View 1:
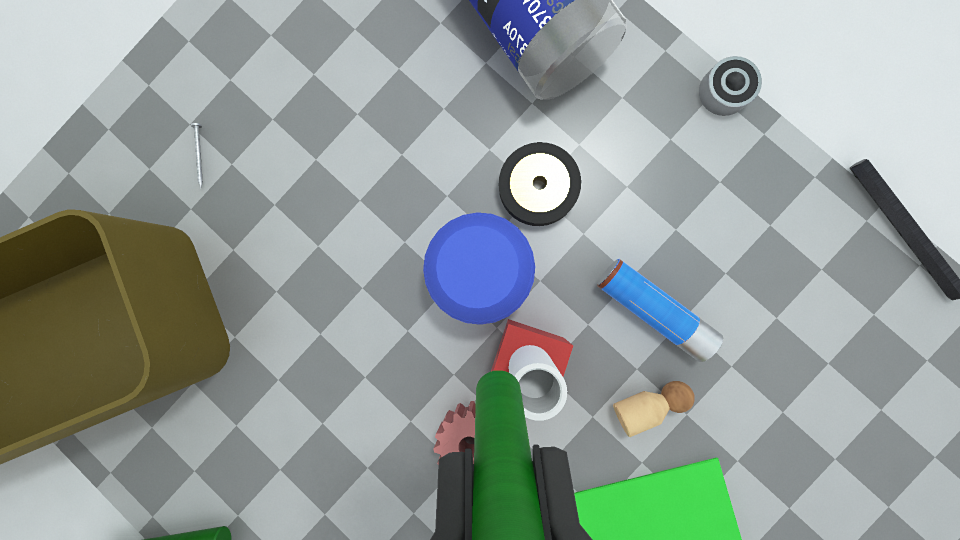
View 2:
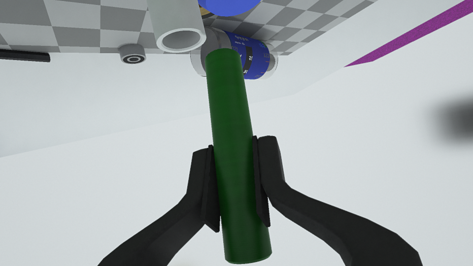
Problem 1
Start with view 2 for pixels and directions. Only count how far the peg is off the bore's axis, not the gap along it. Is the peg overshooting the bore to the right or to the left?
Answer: right

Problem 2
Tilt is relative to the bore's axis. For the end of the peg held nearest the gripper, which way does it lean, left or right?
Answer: left

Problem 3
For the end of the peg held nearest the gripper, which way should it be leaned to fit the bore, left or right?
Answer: right

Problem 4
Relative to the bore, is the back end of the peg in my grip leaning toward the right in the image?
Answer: No

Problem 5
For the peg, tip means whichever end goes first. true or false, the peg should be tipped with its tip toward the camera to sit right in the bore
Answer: true

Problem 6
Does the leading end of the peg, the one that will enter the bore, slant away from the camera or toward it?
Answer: away
